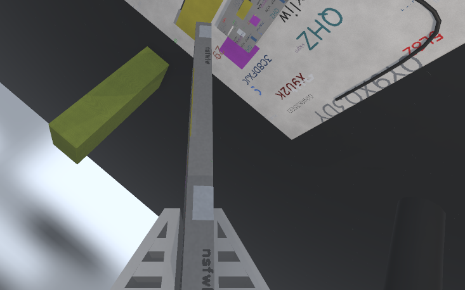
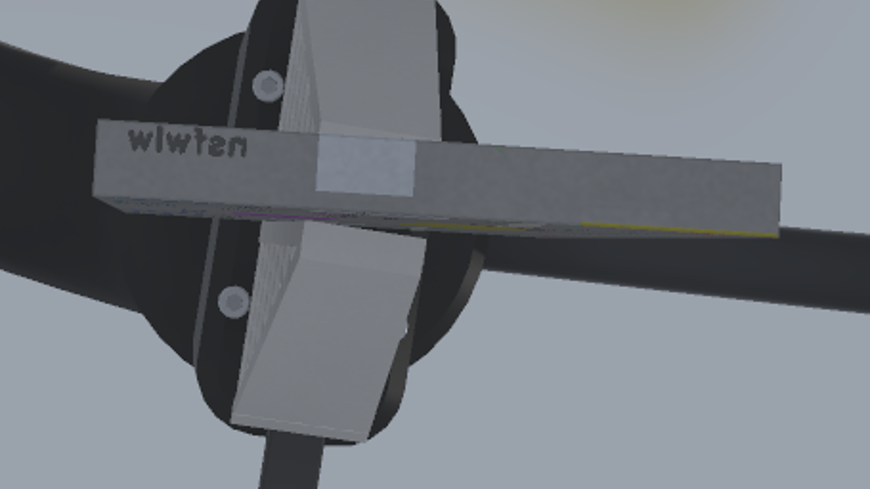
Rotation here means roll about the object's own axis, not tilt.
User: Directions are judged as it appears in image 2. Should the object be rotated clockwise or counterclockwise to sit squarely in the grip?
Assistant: Clockwise
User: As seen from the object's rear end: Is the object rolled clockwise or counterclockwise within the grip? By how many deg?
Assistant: 5.5° clockwise
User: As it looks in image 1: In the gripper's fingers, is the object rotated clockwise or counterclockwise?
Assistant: Clockwise
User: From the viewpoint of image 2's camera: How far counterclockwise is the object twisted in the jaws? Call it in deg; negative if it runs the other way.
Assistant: +5.5
